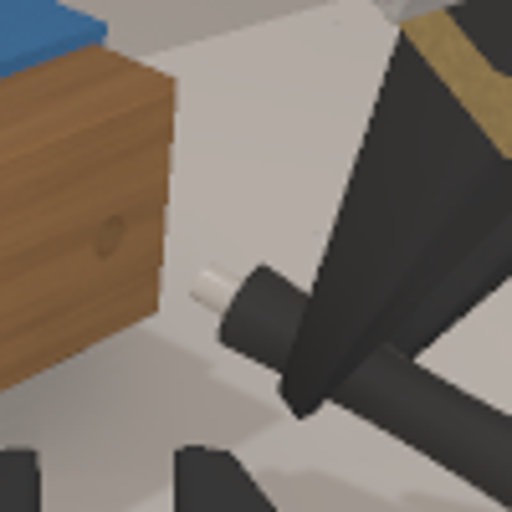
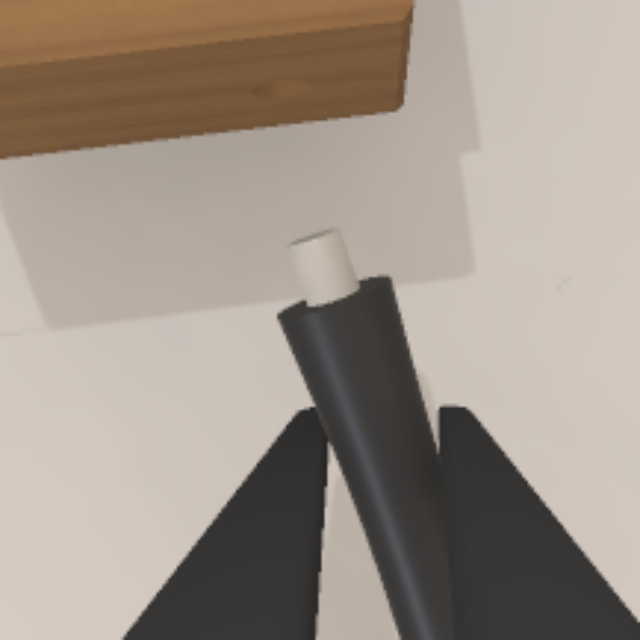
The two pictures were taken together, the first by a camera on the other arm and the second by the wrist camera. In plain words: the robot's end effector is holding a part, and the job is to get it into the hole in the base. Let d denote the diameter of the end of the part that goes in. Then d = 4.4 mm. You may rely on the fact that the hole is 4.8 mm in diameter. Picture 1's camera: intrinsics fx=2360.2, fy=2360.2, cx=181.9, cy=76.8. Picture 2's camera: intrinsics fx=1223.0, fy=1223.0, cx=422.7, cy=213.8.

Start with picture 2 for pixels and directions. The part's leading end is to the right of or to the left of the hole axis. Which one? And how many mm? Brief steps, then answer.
Tip at (313, 236), hole at (282, 89)
Gap along the axis ≈ 12.0 mm
Pushed straight in, it lands at (295, 89)
Its miss has a component of 13.4 px right
Scale that way ≈ 12.64 px/mm
Offset = 13.4 / 12.64 = 1.1 mm
Final answer: 1.1 mm right
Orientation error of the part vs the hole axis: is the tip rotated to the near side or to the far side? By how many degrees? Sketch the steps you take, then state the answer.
If it were straight, the part would be seen about 82° from end-on
It's seen about 95° from end-on
Its rear end leans 95 - 82 = 13° to the far side, so its tip points to the near side
Final answer: 13° to the near side
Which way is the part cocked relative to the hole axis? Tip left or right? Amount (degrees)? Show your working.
Tip at (313, 236)
30 mm back along its center line: (432, 585)
If it were straight, that would be at (360, 630)
The difference has a component of 79.9 px right
At about 12.85 px/mm, that's 79.9 / 12.85 = 6.2 mm
Its rear end leans asin(6.2 / 30) = 12° that way, so its tip points left
Final answer: 12° left
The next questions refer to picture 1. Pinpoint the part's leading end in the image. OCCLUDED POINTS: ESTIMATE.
(201, 279)
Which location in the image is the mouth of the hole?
(109, 237)
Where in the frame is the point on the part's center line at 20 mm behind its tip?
(366, 377)
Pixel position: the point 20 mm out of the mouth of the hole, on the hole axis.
(255, 308)
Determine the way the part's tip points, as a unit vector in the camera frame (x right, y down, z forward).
[-0.83, -0.46, 0.31]
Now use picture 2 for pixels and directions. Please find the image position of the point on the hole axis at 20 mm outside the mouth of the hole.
(312, 340)
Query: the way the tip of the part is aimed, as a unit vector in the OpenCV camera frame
[-0.31, -0.94, -0.11]
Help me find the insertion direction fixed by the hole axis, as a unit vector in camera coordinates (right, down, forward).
[-0.13, -0.98, 0.14]
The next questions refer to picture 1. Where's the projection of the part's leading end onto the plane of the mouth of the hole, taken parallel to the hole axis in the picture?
(115, 237)
